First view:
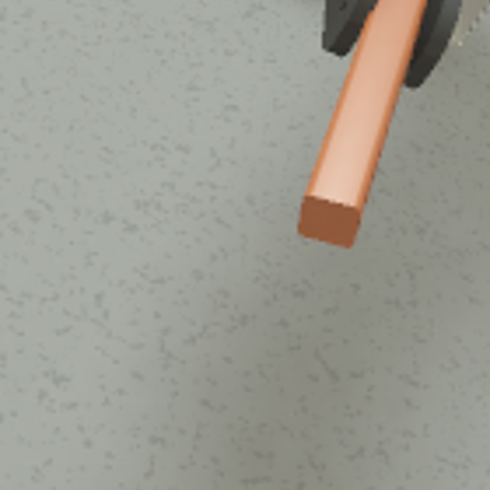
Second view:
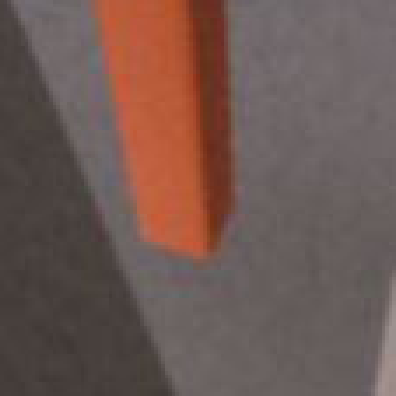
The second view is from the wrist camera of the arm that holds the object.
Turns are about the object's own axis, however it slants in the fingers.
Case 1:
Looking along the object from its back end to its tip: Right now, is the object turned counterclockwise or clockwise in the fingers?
Clockwise
